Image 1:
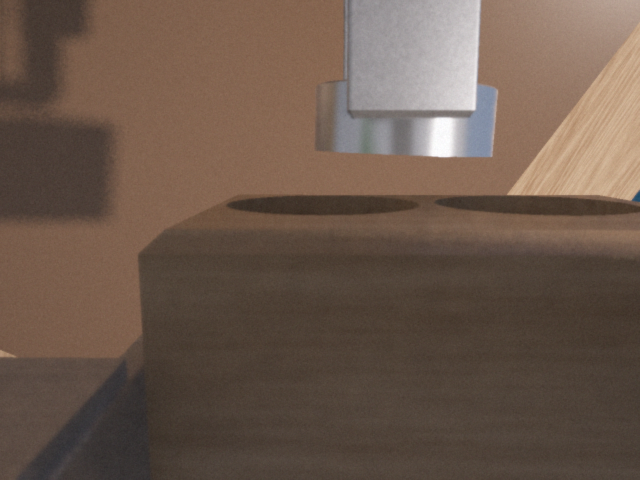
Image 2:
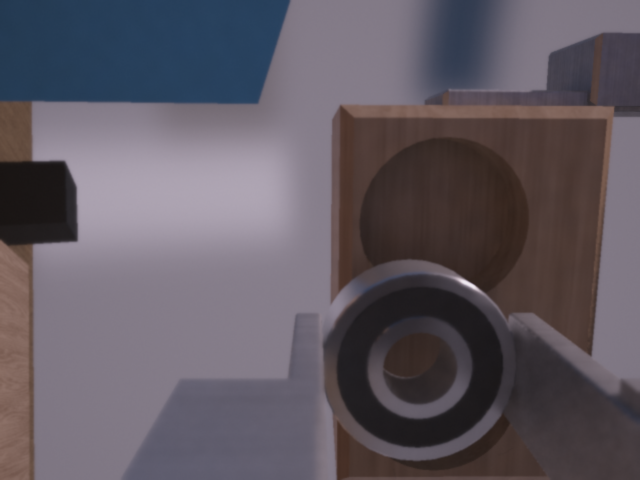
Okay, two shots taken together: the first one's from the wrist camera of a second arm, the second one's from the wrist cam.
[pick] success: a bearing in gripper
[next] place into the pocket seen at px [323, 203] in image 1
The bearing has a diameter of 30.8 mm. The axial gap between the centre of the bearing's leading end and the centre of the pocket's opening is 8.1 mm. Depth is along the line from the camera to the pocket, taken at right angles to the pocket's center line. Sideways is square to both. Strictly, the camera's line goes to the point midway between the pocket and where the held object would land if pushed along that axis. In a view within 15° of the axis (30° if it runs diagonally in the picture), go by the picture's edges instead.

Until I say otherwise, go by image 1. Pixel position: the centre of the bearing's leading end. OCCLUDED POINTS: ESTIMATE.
(401, 153)

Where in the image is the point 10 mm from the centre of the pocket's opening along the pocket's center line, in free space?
(323, 141)

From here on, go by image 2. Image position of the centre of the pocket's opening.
(437, 396)

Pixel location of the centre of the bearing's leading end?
(407, 345)

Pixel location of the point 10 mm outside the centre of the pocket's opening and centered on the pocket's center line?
(449, 422)

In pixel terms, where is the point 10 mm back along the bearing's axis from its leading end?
(418, 366)

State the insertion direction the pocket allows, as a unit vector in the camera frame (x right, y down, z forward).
[-0.01, -0.16, 0.99]

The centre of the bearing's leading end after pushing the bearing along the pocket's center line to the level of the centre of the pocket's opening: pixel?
(400, 330)

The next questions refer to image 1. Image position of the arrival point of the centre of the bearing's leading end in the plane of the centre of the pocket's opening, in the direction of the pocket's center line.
(400, 199)

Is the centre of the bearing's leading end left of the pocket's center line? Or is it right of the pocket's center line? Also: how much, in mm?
right, 13.1 mm

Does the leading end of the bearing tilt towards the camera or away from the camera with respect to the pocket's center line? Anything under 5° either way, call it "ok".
ok

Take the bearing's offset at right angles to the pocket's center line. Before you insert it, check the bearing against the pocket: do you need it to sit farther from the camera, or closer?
Closer

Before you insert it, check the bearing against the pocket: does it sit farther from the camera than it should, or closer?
Farther

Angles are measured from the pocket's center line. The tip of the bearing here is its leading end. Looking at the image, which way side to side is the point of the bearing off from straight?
Left

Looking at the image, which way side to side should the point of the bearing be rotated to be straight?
Right
